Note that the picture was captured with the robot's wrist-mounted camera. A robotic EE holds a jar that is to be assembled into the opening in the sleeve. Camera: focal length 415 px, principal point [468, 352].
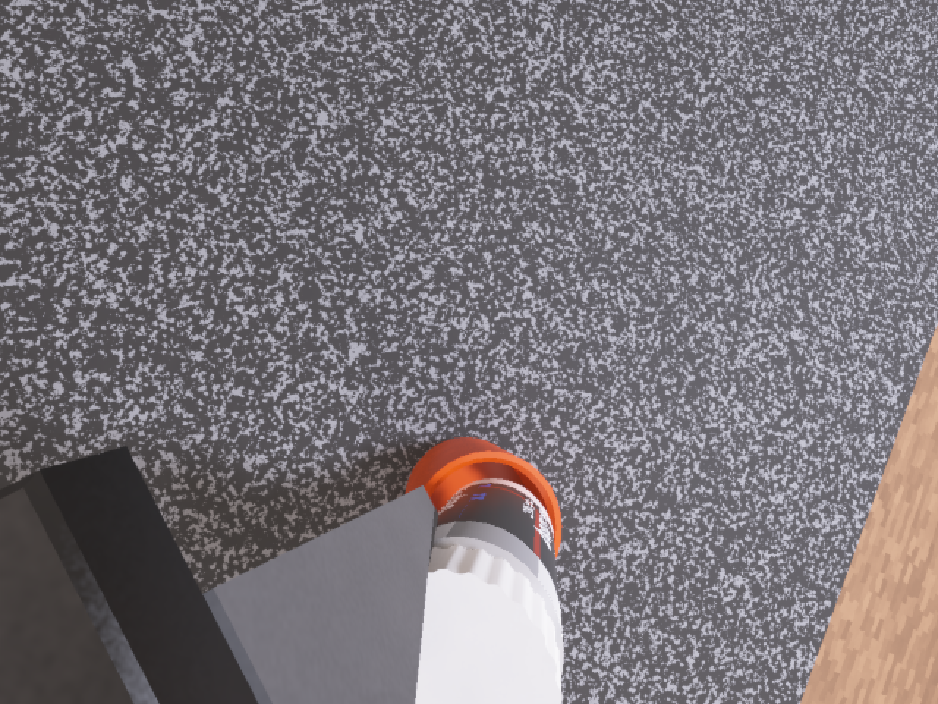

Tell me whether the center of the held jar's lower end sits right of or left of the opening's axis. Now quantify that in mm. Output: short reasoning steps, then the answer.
Leading end at [495, 536], opening at [487, 530]
Gap along the axis ≈ 7.6 mm
Pushed straight in, it lands at [490, 529]
Its miss has a component of 2.6 px right
Scale that way ≈ 2.58 px/mm
Offset = 2.6 / 2.58 = 1.0 mm
Answer: 1.0 mm right
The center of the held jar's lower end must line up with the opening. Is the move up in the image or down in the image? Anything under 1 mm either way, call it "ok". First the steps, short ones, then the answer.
Leading end at [495, 536], opening at [487, 530]
Gap along the axis ≈ 7.6 mm
Pushed straight in, it lands at [490, 529]
Its miss has a component of 1.4 px up in the image
Scale that way ≈ 2.74 px/mm
Offset = 1.4 / 2.74 = 0.5 mm
Answer: ok
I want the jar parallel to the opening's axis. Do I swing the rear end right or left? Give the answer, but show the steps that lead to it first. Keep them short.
Leading end at [495, 536]
50 mm back along its center line: [473, 605]
If it were straight, that would be at [545, 606]
The difference has a component of 68.8 px left
At about 3.99 px/mm, that's 68.8 / 3.99 = 17.2 mm
Its rear end leans asin(17.2 / 50) = 20° that way, so its leading end points right
Answer: right
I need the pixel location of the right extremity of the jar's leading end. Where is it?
[548, 539]
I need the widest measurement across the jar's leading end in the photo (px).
110
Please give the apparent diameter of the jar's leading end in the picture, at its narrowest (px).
101
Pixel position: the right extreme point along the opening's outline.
[551, 526]
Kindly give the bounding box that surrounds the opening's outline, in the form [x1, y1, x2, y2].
[421, 463, 550, 601]
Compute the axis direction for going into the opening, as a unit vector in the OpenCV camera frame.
[-0.18, 0.09, 0.98]
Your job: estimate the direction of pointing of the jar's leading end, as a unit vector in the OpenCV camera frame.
[0.17, 0.10, 0.98]
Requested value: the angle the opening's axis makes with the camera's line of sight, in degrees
22
